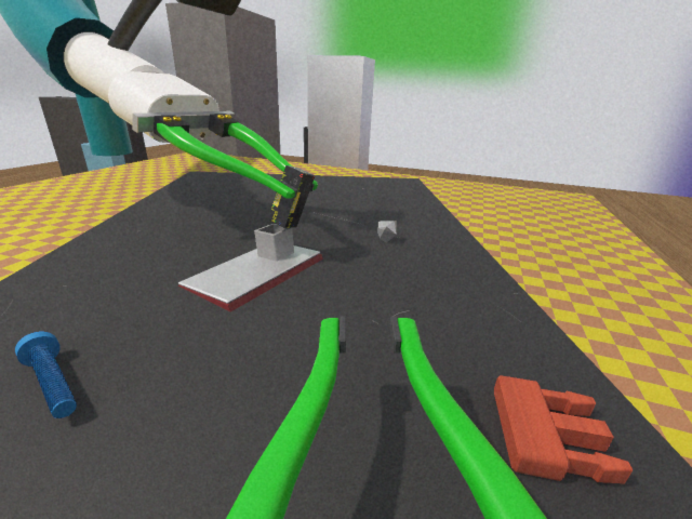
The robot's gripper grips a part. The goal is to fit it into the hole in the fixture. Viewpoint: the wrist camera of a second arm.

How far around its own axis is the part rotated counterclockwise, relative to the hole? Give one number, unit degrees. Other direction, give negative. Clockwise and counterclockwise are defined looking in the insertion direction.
5

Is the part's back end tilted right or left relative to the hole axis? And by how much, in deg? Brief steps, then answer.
Tip at (282, 223)
30 mm back along its center line: (295, 185)
If it were straight, that would be at (278, 183)
The difference has a component of 17.1 px right
At about 1.41 px/mm, that's 17.1 / 1.41 = 12.1 mm
Its back end leans asin(12.1 / 30) = 24° that way, so its tip points left
So: Right, 24 degrees
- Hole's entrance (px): (273, 228)
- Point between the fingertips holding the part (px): (304, 191)
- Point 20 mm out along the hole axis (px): (270, 202)
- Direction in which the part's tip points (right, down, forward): [-0.37, 0.89, 0.29]
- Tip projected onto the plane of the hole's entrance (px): (283, 229)
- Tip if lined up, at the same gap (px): (272, 223)
